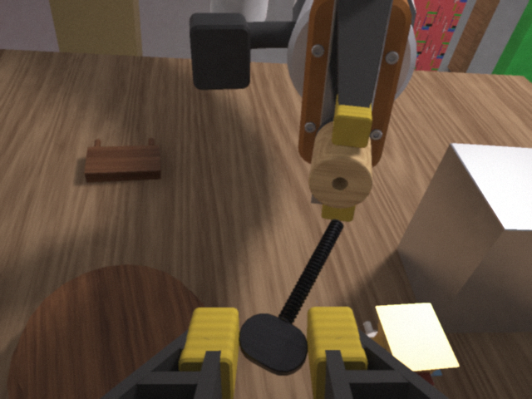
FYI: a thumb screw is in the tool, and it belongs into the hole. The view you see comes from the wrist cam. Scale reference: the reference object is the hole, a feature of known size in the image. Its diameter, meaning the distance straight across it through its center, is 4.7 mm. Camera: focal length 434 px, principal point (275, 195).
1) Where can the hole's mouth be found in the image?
(339, 184)
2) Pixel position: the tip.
(337, 223)
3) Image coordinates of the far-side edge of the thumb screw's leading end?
(337, 228)
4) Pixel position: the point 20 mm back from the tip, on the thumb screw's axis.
(305, 282)
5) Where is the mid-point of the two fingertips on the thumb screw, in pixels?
(273, 326)
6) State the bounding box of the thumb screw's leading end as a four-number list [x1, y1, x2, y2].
[330, 218, 344, 228]
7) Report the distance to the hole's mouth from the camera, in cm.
13.1 cm
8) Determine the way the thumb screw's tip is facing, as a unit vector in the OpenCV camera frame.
[0.46, -0.67, 0.58]
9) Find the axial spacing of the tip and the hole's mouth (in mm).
17
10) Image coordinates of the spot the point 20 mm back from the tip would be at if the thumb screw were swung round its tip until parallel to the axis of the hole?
(333, 279)
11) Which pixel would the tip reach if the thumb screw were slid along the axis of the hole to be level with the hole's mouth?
(339, 187)
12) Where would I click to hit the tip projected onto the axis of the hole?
(337, 220)
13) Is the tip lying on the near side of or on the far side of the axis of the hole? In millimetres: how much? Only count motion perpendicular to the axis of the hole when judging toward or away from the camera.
1 mm to the far side
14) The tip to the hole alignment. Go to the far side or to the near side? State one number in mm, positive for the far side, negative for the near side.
-1
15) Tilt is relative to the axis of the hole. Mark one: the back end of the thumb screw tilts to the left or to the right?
left
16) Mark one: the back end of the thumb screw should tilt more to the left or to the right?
right
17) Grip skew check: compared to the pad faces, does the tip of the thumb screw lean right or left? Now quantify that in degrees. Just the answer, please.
28.1° right
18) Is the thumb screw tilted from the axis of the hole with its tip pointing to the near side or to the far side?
Near side
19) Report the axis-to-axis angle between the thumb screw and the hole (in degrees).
22.1
